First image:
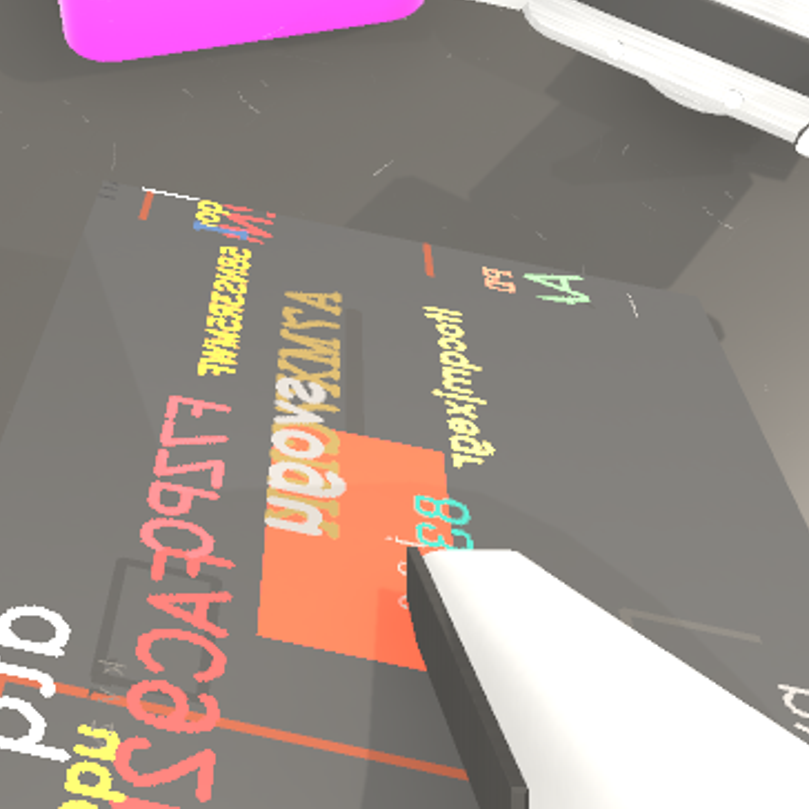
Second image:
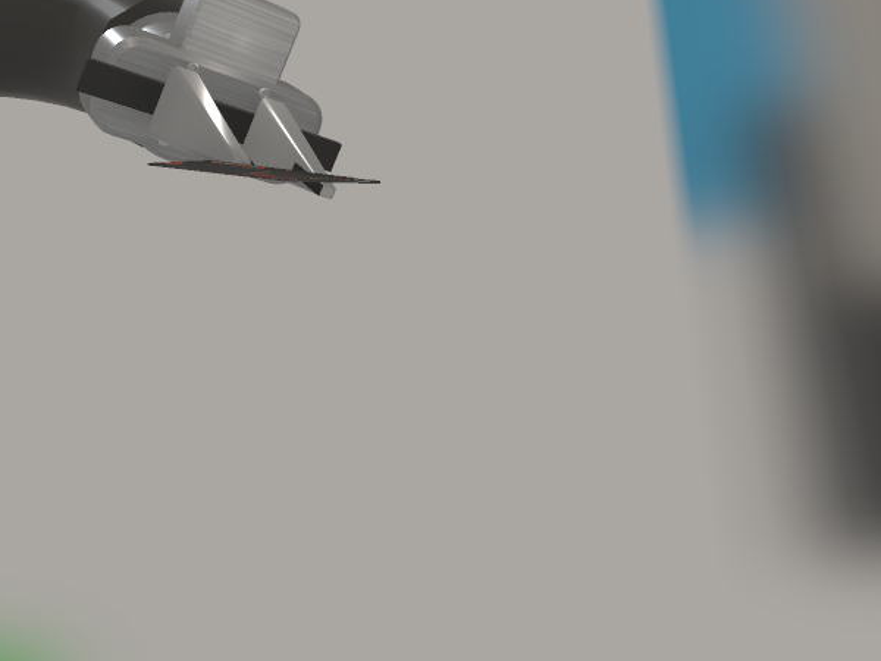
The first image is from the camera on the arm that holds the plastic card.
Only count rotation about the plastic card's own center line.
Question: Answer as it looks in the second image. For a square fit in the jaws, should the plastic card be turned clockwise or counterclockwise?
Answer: Clockwise
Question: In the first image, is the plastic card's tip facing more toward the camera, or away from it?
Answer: Away
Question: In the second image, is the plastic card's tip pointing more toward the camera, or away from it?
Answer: Toward
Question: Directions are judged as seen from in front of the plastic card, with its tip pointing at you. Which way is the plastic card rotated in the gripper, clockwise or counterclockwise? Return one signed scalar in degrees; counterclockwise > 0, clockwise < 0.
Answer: 9
